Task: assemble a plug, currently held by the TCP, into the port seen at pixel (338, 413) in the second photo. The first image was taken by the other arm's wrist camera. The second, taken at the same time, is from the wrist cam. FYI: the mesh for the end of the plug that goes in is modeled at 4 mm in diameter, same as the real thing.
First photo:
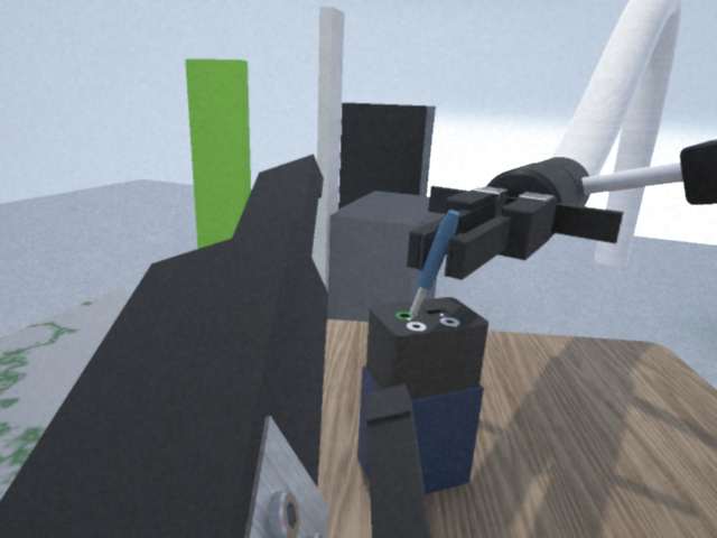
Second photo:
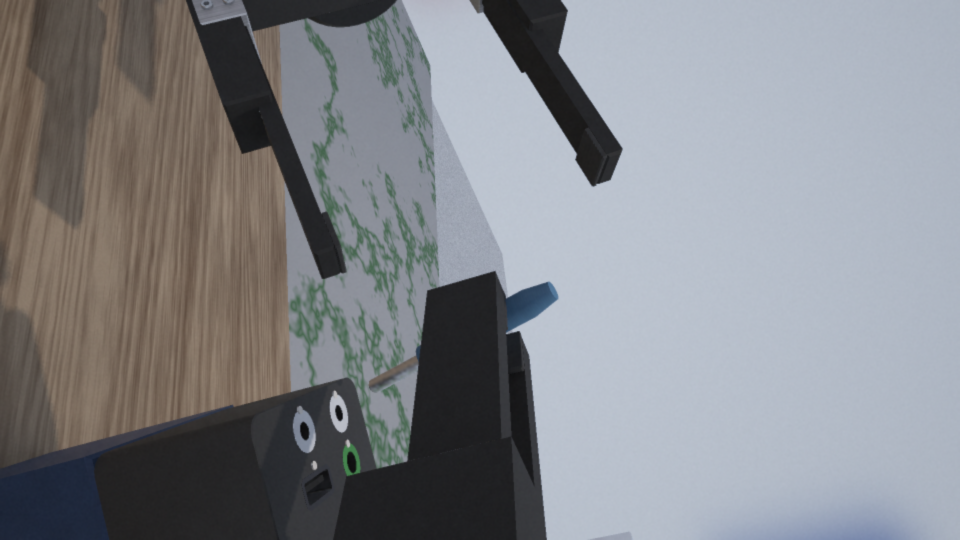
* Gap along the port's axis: 0.0088 m
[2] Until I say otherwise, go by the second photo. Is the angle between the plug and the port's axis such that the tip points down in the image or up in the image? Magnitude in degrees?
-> Down, 11.7 degrees
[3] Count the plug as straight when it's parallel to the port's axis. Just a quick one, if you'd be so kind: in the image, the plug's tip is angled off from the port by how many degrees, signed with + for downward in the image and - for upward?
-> +11.7°
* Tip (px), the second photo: [372, 387]
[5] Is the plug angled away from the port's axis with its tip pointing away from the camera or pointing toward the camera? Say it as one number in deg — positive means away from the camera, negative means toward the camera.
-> 10.7
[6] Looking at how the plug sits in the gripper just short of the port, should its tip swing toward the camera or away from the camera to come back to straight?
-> Its tip should swing 10.7° toward the camera.
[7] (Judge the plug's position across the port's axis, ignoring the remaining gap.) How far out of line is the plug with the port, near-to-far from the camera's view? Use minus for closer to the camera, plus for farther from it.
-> +4.8 mm
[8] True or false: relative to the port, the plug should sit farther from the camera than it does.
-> False
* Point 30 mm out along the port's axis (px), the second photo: [444, 386]
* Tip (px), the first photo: [412, 315]
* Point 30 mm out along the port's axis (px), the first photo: [421, 272]
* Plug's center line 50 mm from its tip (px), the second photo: [527, 304]
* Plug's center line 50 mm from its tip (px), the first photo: [448, 227]
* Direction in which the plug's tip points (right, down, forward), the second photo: [-0.82, 0.47, 0.33]
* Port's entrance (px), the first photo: [416, 326]
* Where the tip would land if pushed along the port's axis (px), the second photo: [342, 394]
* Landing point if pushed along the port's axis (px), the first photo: [411, 330]
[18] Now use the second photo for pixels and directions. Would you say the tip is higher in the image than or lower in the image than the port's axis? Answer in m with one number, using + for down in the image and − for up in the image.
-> -0.0045
